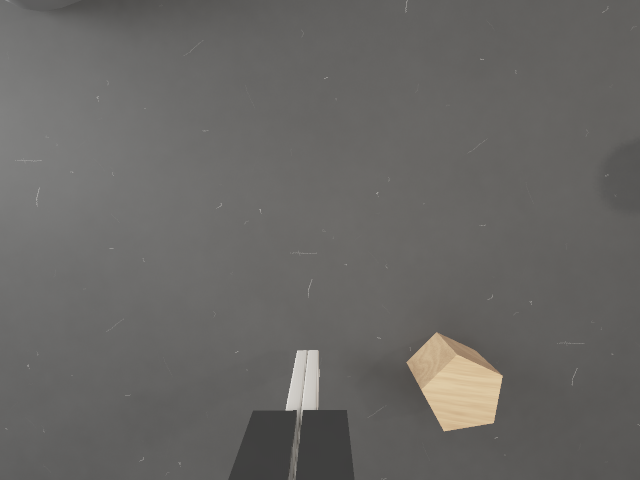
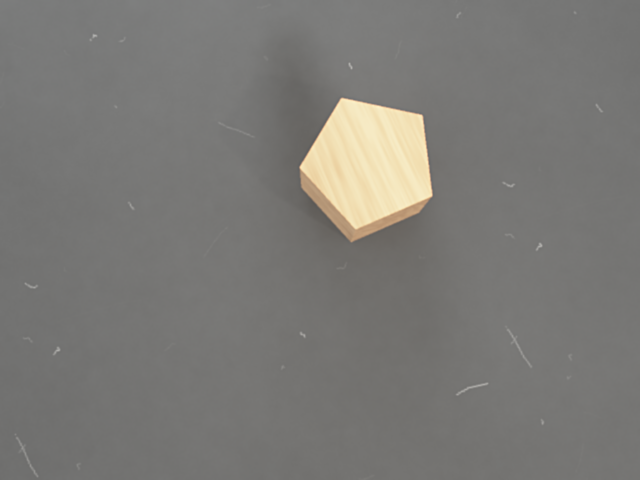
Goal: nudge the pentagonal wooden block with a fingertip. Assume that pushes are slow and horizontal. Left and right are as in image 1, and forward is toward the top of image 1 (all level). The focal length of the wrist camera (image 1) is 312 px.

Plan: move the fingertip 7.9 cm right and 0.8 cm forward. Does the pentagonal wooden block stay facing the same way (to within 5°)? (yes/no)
no
